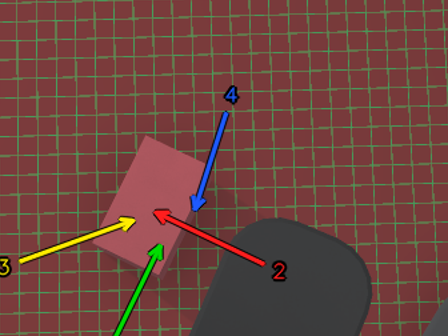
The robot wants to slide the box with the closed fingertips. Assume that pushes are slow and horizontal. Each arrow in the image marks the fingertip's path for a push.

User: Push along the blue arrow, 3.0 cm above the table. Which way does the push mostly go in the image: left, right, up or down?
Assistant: down

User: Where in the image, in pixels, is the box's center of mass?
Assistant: (154, 210)

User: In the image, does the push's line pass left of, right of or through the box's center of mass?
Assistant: Right of it

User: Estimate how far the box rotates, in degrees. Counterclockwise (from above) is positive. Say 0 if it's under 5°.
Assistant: -36
